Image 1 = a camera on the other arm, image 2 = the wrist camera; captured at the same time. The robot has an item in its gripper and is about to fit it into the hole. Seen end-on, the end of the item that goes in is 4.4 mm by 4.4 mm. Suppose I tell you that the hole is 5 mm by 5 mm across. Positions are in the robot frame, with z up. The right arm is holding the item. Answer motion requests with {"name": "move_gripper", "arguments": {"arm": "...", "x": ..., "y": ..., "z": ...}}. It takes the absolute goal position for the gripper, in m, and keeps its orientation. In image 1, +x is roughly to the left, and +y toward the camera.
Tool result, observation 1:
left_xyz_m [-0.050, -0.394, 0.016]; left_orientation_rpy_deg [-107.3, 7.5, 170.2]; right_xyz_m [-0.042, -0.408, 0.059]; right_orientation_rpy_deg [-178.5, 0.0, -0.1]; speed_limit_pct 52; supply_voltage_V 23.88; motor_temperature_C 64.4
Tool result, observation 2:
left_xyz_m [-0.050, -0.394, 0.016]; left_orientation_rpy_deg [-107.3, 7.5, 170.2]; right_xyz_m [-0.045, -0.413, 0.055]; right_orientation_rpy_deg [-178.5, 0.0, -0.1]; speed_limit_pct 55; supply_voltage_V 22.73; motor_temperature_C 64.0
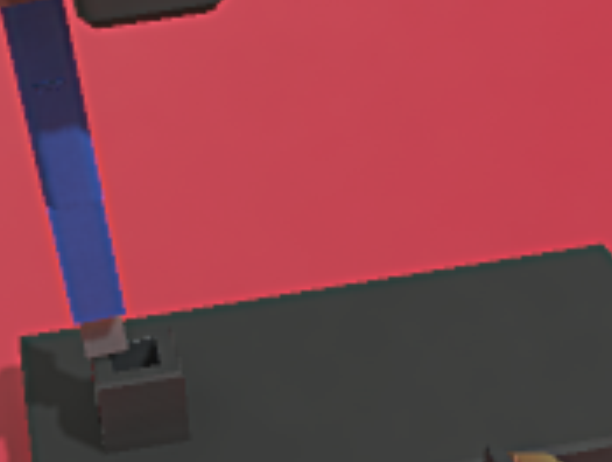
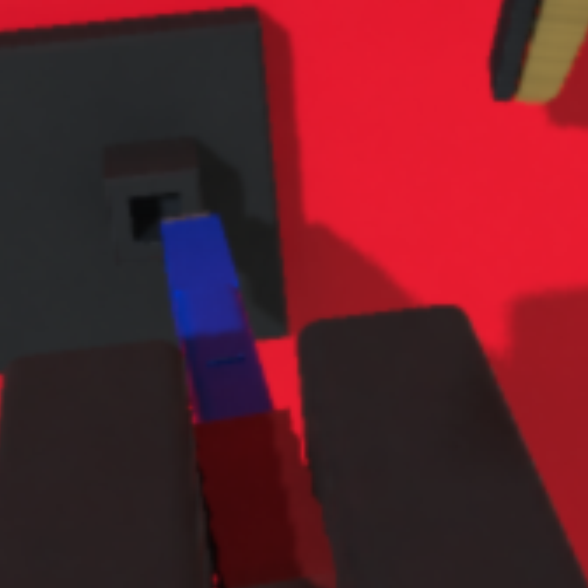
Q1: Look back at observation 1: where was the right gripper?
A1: [-0.042, -0.408, 0.059]
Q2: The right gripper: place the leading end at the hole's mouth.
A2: {"name": "move_gripper", "arguments": {"arm": "right", "x": -0.048, "y": -0.411, "z": 0.054}}
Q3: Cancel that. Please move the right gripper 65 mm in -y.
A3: {"name": "move_gripper", "arguments": {"arm": "right", "x": -0.045, "y": -0.478, "z": 0.055}}
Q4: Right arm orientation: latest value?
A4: [-178.5, 0.0, -0.1]
